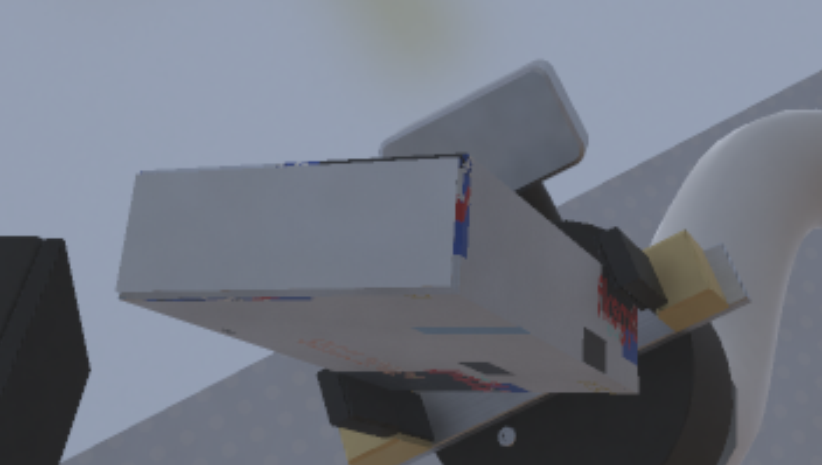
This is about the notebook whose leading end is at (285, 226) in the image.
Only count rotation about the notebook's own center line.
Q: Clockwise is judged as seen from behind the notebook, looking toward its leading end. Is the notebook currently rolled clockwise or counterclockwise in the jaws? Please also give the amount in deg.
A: Counterclockwise, 24.1°
